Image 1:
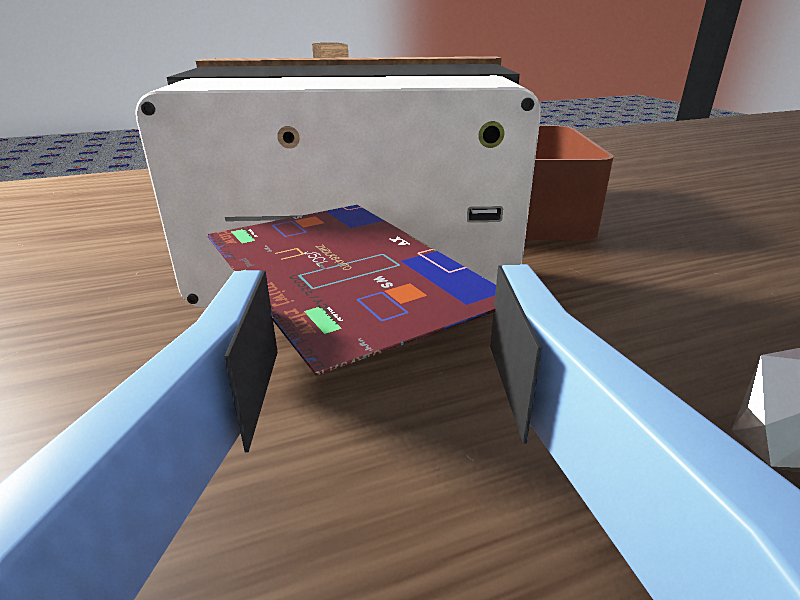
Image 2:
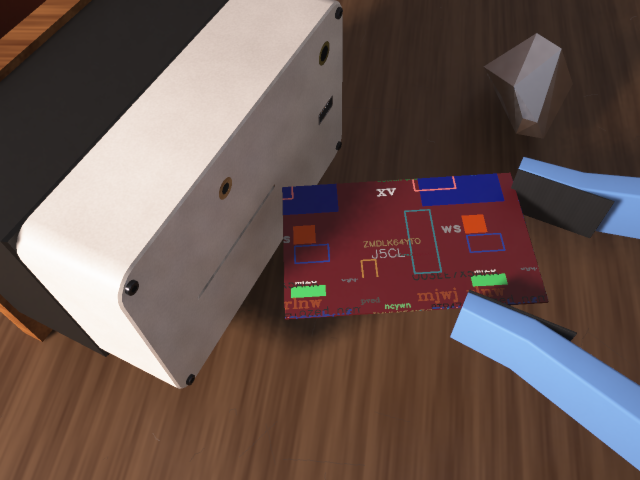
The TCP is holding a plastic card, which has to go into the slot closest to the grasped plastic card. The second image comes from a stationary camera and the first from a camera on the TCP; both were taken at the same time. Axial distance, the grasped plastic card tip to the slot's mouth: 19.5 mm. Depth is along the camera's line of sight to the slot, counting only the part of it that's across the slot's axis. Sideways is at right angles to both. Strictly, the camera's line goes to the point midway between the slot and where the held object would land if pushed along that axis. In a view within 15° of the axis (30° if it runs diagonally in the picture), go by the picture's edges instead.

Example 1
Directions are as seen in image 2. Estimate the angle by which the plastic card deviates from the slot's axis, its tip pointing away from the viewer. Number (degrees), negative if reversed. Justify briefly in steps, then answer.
If it were straight, the plastic card would be seen about 72° from end-on
It's seen about 86° from end-on
Its tail end leans 86 - 72 = 14° away from the viewer, so its tip points toward the viewer
Answer: -14
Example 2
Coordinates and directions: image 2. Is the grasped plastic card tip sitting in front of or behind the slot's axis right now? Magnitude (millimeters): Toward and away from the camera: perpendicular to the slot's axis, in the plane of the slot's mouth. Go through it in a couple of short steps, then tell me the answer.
Image 2: tip at x=283, y=248, slot at x=238, y=238
Image 1: tip at x=287, y=219, slot at x=297, y=217
Let g be the gap along the axis, d the offset away from image 2's camera, and s the offset downward in image 2
s ≈ -2.8 mm
In image 2 it looks 15.7 mm out along the axis: 0.92 g + 0.38 d = 15.7
In image 1 it looks -3.0 mm across the axis (right is positive): 0.79 d - 0.62 s = -3.0
Solving: g = 19.5 mm, d = -6.0 mm
Answer: 6.0 mm in front
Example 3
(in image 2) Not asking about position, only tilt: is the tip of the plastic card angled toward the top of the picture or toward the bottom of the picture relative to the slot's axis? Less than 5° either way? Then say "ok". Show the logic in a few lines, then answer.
Tip at x=283, y=248
50 mm back along its center line: x=425, y=239
If it were straight, that would be at x=417, y=304
The difference has a component of 65.5 px toward the top of the picture
At about 2.94 px/mm, that's 65.5 / 2.94 = 22.3 mm
Its tail end leans asin(22.3 / 50) = 26° that way, so its tip points toward the bottom of the picture
Answer: Down
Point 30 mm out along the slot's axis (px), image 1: x=285, y=249
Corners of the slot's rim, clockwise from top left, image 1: x=226, y=216, x=367, y=214, x=367, y=218, x=226, y=221
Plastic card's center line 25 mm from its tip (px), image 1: x=316, y=243
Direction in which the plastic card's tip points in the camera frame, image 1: [-0.53, -0.41, 0.74]
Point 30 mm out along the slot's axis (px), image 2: x=311, y=269
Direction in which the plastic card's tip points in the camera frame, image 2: [-1.00, 0.06, 0.00]
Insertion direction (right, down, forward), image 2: [-0.89, -0.36, 0.26]
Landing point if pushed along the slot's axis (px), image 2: x=235, y=228
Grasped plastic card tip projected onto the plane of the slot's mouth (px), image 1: x=295, y=201
